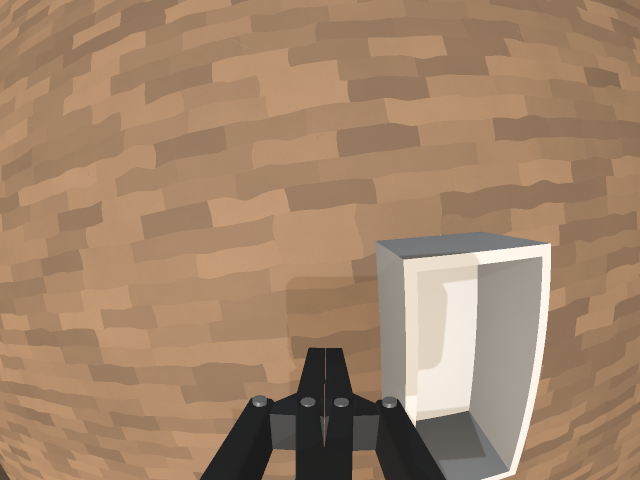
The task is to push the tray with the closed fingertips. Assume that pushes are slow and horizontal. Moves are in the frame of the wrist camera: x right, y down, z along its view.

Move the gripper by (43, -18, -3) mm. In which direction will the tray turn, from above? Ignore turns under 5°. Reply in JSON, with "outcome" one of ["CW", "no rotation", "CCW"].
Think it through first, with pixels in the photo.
The push goes from (325, 362) to (420, 324).
In the photo, it goes mostly right.
The center of mass is at (448, 358). Projected to the push's height, it's at (440, 349).
The push's line passes above the center of mass.
Pushing right, above the center of mass, turns it clockwise.
Answer: {"outcome": "CW"}
